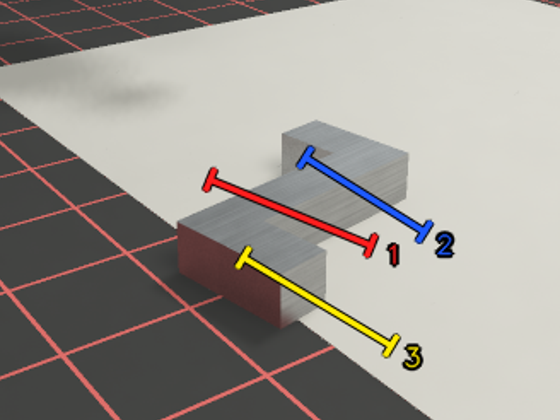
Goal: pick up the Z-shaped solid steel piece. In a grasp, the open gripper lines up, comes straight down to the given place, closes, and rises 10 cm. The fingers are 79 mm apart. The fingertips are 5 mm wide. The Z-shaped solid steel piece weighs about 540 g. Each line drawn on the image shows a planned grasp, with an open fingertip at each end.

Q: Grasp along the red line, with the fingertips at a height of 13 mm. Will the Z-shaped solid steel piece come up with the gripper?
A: Yes.
